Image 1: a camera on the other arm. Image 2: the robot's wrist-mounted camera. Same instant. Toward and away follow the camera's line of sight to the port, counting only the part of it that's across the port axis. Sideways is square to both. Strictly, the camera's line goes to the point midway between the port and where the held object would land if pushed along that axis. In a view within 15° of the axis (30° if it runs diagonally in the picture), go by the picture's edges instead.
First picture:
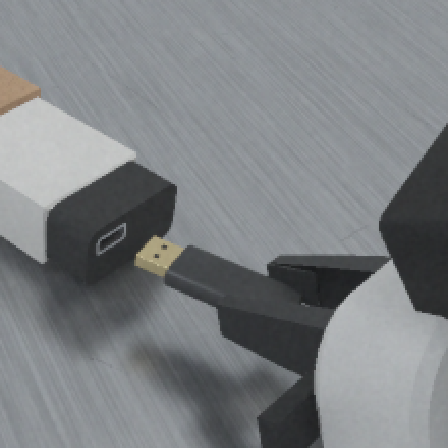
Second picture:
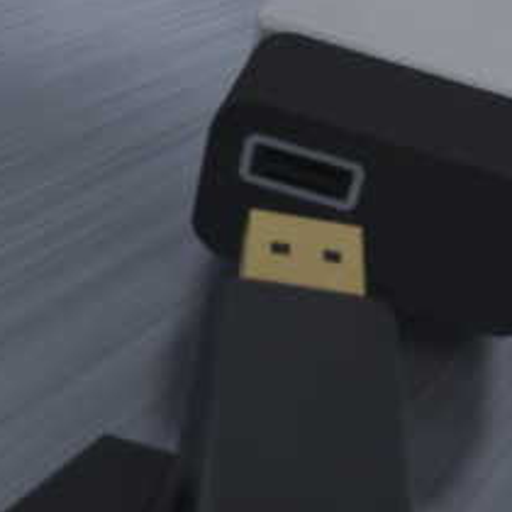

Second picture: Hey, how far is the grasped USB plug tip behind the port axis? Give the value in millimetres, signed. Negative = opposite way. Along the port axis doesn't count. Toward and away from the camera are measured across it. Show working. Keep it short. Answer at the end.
The second picture: tip at [302, 233], port at [301, 172]
The first picture: tip at [144, 250], port at [111, 238]
Let g be the gap along the axis, d the offset away from the second picture's camera, and s the offset to the right in the second picture
s ≈ 2.6 mm
In the second picture it looks 6.0 mm out along the axis: 0.58 g + 0.81 d - 0.02 s = 6.0
In the first picture it looks 11.1 mm out along the axis: 0.87 g + 0.33 d + 0.36 s = 11.1
Solving: g = 12.1 mm, d = -1.2 mm
Final answer: -1.2
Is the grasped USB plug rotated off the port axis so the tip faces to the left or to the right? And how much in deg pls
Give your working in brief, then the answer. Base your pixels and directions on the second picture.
Tip at [302, 233]
30 mm back along its center line: [294, 472]
If it were straight, that would be at [221, 461]
The difference has a component of 72.5 px to the right
At about 12.57 px/mm, that's 72.5 / 12.57 = 5.8 mm
Its rear end leans asin(5.8 / 30) = 11° that way, so its tip points to the left
Final answer: left, 11°
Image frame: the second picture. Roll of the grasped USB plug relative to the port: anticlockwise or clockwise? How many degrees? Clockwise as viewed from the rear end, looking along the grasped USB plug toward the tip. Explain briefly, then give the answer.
Across its tip, its midline runs from [246, 224] to [357, 242]
Matched to the port, that would run from [246, 224] to [357, 242]
So it's rolled about 0°
Final answer: 0°
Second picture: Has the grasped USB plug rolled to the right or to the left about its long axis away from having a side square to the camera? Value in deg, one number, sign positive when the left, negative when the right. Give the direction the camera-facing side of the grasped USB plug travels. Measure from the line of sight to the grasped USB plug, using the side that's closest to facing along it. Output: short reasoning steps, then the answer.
Across its tip, its midline runs from [246, 224] to [357, 242]
Square to the camera, that would run from [245, 232] to [359, 234]
So it's rolled about 10° to the right
Final answer: -10
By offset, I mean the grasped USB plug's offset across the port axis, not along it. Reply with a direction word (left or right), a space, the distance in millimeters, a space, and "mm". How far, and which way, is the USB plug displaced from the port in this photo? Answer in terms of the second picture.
right 2.6 mm
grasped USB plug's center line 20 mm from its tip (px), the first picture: [199, 273]
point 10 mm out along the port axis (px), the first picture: [134, 253]
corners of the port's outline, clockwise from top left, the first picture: [99, 241], [124, 225], [123, 236], [98, 252]
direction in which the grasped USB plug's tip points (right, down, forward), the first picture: [-0.82, -0.40, 0.41]
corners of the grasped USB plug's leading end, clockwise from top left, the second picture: [250, 207], [362, 226], [352, 258], [242, 240]
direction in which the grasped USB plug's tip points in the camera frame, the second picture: [-0.08, -0.51, 0.85]
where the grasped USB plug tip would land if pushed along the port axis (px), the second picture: [325, 172]
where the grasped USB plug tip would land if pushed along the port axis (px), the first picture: [117, 233]
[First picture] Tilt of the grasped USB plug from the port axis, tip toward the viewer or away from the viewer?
toward
